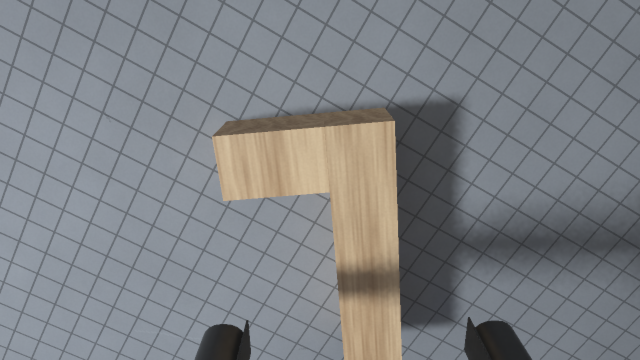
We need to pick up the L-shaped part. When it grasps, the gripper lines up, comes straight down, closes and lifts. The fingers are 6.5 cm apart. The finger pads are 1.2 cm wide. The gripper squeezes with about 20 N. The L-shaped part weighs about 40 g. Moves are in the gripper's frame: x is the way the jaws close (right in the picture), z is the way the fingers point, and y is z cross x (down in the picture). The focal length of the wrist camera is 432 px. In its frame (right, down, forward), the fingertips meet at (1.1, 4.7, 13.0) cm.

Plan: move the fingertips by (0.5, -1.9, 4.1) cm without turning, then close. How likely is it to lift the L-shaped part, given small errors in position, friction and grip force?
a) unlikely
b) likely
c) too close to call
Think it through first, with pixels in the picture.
Open fingertips: (276, 220) and (449, 217)
Their height above the table: 0.8 cm
Way in: clear.
The fingers overlap it by 1.5 cm from their tips.
Width at the pads: 2.2 cm
Once gripped, the pads press on it head-on.
Weight: about 40 g
Center of mass: (341, 219), 0.7 cm horizontally from the middle of where it's gripped
The pads can hold that.
Answer: b
